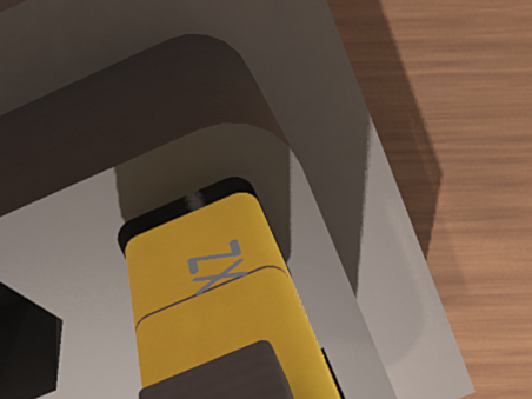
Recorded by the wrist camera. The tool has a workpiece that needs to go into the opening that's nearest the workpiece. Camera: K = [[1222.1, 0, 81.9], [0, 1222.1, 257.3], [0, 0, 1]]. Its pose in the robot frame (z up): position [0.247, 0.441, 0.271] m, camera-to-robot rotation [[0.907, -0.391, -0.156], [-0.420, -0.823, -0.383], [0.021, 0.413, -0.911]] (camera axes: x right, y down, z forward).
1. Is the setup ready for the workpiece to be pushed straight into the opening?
Yes. It's lined up and straight, so slide it straight in.

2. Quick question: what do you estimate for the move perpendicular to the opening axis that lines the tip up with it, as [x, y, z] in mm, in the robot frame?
[-0.4, 0.3, 0.0]

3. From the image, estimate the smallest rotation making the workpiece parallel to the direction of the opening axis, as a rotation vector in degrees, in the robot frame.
[0, 0, 0]
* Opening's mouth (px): (205, 259)
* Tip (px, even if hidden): (211, 272)
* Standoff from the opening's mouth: 4.3 mm
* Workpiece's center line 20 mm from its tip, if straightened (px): (228, 333)
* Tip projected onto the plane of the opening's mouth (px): (208, 260)
